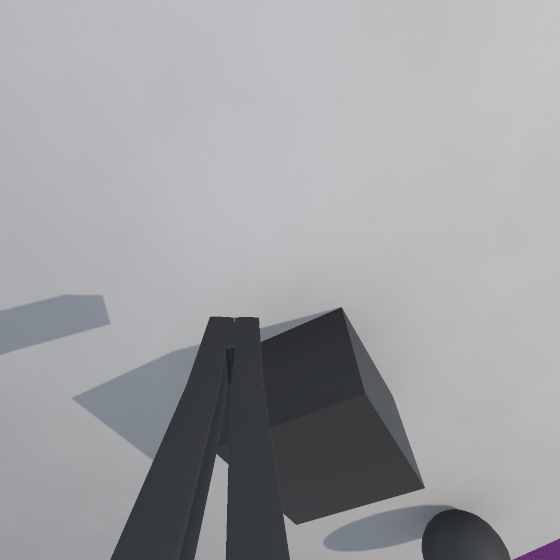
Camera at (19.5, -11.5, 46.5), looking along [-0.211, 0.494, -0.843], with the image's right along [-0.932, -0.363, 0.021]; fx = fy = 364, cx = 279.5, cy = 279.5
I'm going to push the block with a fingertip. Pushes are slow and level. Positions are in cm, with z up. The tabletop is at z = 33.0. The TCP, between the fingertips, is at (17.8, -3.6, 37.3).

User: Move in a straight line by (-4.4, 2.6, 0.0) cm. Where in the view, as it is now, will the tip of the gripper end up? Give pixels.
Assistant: (322, 412)

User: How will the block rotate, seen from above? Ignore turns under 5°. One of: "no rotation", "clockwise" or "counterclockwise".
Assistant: clockwise

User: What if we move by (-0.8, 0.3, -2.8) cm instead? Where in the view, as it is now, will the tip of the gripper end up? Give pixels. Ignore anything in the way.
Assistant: (257, 299)

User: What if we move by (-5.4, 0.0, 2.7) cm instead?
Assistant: (401, 444)

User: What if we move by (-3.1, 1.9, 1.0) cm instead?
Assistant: (300, 415)
